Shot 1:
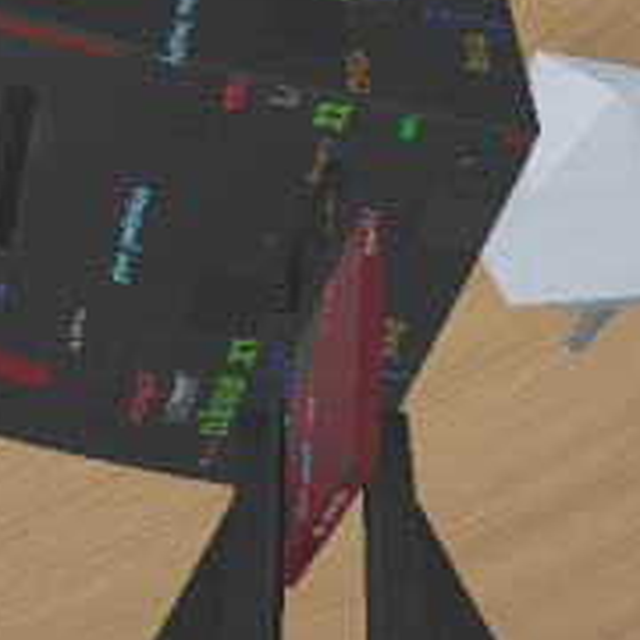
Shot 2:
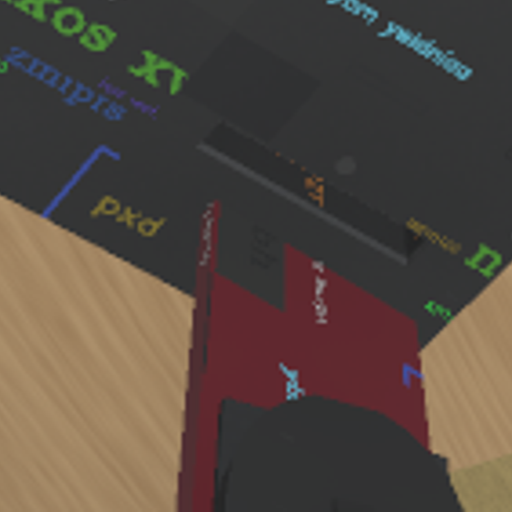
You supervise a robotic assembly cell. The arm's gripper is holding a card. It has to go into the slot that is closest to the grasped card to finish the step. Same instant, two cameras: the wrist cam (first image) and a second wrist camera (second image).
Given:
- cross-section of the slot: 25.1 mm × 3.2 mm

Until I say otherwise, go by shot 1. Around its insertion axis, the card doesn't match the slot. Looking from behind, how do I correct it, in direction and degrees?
Counter-clockwise by 2°
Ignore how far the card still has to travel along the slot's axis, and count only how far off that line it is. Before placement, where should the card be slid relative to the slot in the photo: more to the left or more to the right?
It should be slid more to the left.
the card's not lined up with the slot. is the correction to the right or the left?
to the left
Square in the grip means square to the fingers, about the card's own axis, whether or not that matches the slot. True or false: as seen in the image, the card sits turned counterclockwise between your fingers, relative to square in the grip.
False
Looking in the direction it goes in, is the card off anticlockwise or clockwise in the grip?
clockwise
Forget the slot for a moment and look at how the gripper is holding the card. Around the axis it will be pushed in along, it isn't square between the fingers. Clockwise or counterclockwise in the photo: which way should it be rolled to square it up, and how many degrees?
counterclockwise, 17 degrees
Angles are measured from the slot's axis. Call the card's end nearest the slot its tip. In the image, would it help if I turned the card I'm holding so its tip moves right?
No
